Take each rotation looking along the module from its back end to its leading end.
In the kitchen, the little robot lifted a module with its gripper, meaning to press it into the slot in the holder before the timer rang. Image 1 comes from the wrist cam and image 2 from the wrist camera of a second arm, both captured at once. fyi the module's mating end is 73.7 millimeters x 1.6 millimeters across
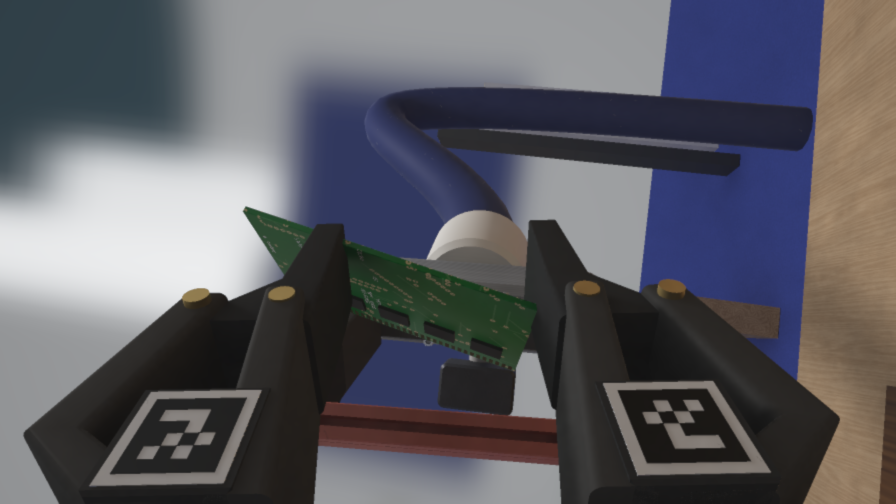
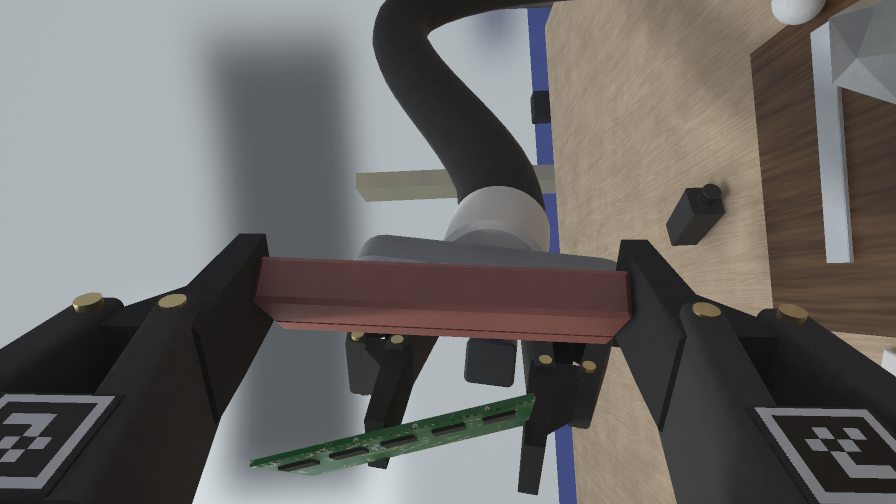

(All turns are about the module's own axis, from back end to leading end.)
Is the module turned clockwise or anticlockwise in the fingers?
clockwise
